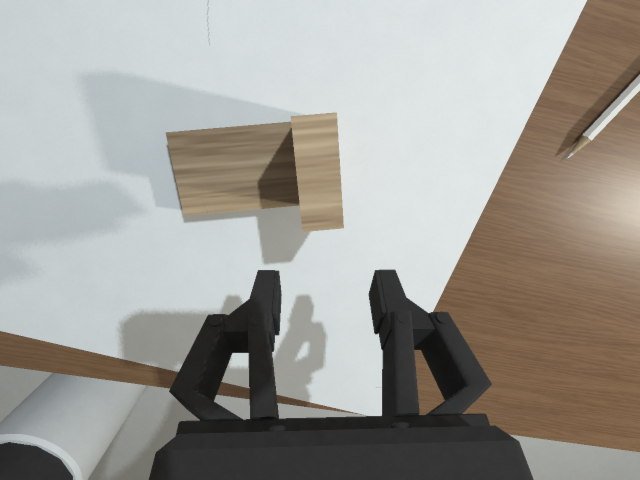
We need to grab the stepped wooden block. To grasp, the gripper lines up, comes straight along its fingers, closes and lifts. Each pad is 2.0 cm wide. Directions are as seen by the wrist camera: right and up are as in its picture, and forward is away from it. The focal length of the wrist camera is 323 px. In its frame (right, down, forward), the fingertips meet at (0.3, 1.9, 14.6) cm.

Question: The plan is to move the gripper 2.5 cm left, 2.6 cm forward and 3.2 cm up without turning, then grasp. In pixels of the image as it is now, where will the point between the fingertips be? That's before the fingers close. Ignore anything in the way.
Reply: (277, 216)

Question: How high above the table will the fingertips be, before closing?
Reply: 5.4 cm

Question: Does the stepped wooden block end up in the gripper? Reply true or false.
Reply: false
